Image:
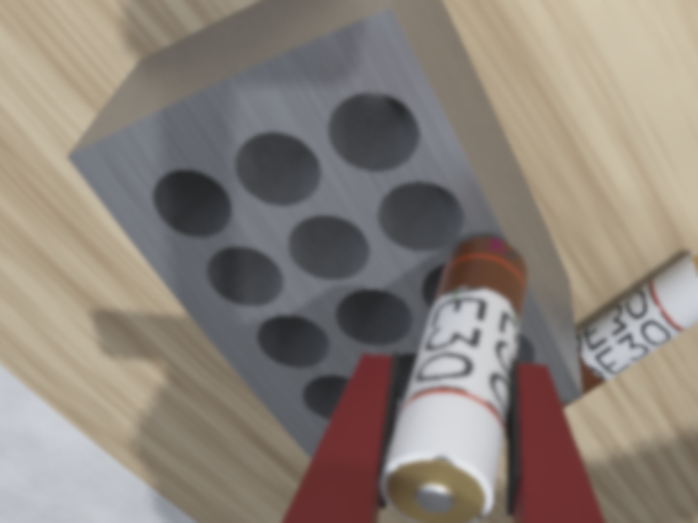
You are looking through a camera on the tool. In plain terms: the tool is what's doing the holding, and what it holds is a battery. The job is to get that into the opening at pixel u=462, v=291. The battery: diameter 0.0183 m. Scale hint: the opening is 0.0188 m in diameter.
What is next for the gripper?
Tilt the battery's tail end 7° right and 6° to the far side, pivoting on its tip. Shift the battery 5.5 mm left and 10.2 mm to the far side. Then guide it straight in.
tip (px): (486, 271)
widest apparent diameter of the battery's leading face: 83 px
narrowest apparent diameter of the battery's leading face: 68 px
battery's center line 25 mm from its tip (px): (470, 341)
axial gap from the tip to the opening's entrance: 4.9 mm
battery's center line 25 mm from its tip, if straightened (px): (486, 352)
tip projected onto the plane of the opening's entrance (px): (486, 258)
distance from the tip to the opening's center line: 11.6 mm
